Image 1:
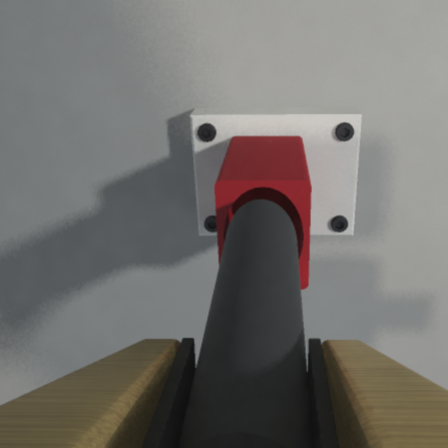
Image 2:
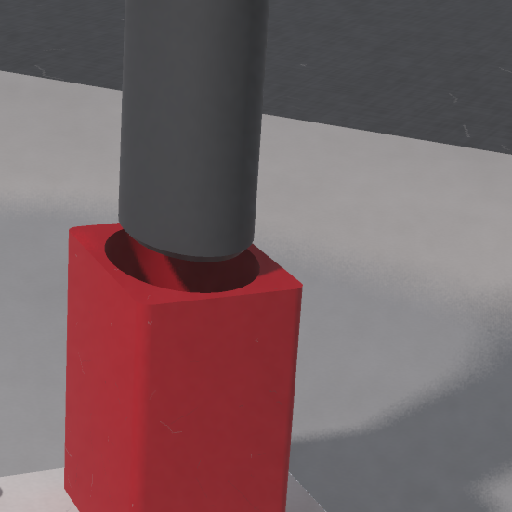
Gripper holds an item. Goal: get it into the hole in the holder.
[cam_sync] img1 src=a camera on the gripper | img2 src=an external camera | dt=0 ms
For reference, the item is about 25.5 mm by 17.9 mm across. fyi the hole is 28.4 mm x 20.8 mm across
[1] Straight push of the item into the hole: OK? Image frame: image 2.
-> Yes. It's lined up and straight, so push it straight in.
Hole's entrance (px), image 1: (263, 237)
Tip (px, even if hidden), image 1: (261, 243)
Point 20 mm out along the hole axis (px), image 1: (261, 279)
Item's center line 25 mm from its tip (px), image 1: (257, 301)
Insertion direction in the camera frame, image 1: [0.02, -0.39, 0.92]
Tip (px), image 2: (184, 233)
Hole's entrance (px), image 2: (181, 256)
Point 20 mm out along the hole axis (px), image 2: (187, 120)
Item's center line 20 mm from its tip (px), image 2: (191, 96)
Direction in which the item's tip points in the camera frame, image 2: [-0.03, 0.93, 0.36]
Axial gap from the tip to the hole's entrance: 3.4 mm
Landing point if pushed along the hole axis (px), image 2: (183, 256)
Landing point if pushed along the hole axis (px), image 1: (262, 237)
